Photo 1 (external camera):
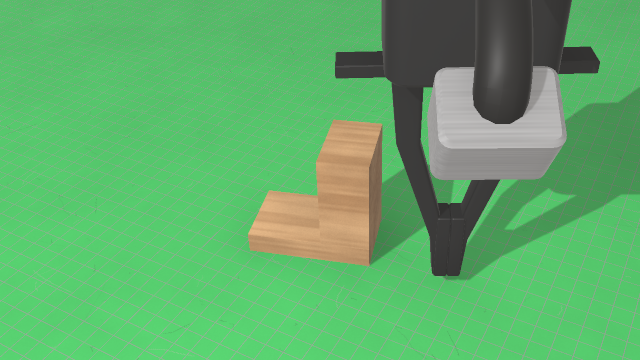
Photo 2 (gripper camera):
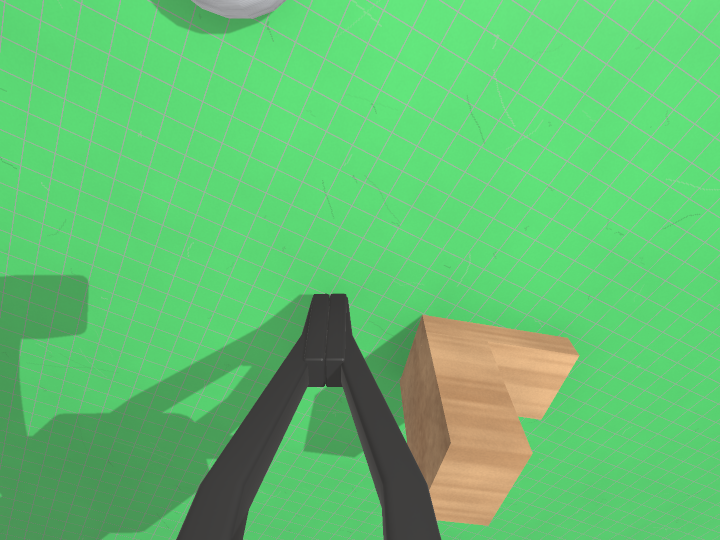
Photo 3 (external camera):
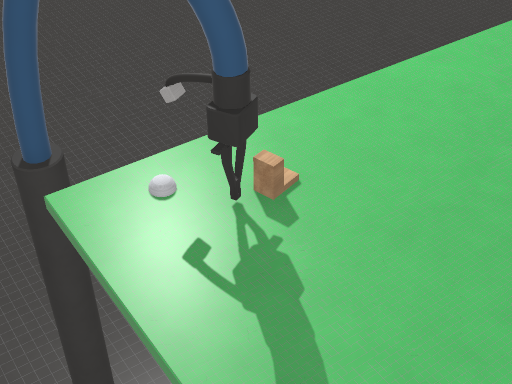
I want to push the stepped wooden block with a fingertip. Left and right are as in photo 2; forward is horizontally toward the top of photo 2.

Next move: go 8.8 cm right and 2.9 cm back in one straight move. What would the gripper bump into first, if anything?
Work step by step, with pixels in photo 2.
Path of the gripper's tip: (330, 306) to (527, 357)
Height above the table: 1.0 cm to 1.0 cm
After 2.2 cm, a finger hits the stepped wooden block at (451, 443).
Answer: The stepped wooden block
